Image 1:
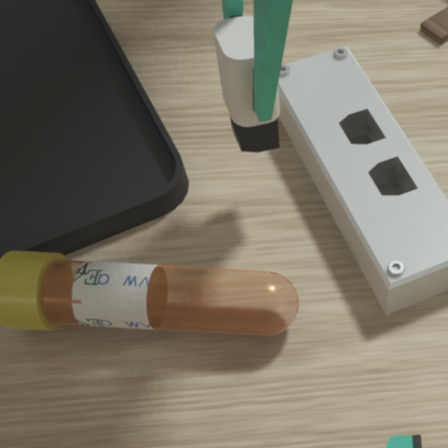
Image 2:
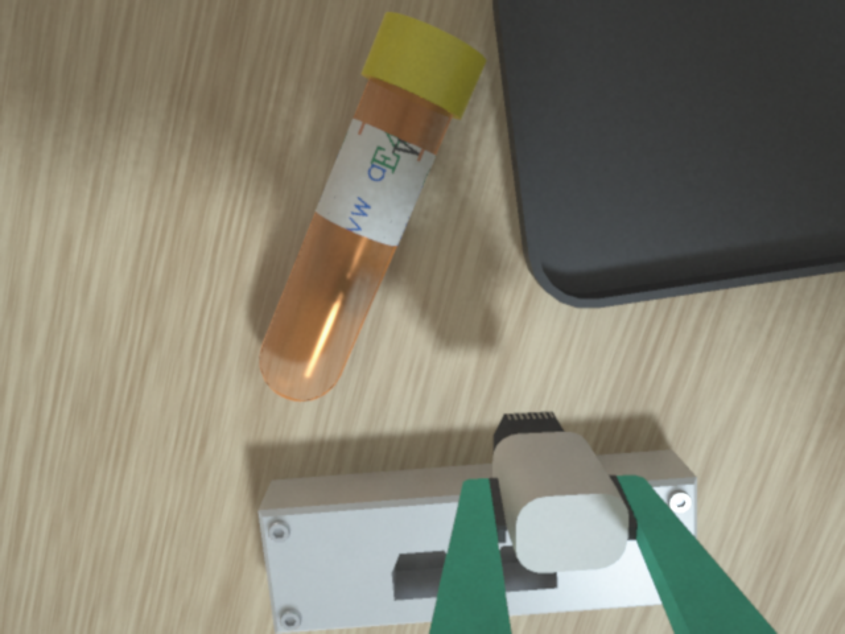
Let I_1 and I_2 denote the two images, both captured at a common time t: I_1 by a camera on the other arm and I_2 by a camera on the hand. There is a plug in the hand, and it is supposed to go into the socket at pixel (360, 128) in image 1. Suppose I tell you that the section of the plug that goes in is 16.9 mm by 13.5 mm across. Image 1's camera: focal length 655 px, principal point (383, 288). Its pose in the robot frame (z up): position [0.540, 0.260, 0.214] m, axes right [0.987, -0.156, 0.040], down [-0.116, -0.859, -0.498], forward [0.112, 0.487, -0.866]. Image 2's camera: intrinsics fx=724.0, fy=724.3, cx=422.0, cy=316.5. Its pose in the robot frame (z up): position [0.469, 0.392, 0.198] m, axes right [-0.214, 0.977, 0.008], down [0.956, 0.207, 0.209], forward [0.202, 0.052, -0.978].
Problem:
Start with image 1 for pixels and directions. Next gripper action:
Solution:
Tilt the plug's tail end 3° to the left and 4° toward the viewer, pivoting on its leading end. Turn it 3° anticlockwise, as seen from its tail end. Shift the plug 40.4 mm to the right and 13.1 mm away from the viewer. Then push it straight in.
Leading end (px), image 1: (254, 136)
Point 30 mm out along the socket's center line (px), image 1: (361, 68)
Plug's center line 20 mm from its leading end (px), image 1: (249, 92)
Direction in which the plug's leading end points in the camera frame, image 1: [-0.08, 0.56, 0.82]
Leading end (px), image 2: (527, 437)
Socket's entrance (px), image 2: (525, 567)
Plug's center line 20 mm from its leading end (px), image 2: (546, 477)
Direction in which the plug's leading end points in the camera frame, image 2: [-0.06, -0.27, 0.96]
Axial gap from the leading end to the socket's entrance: 12.6 mm
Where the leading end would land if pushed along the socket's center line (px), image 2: (520, 419)
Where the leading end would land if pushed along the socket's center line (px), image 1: (258, 159)
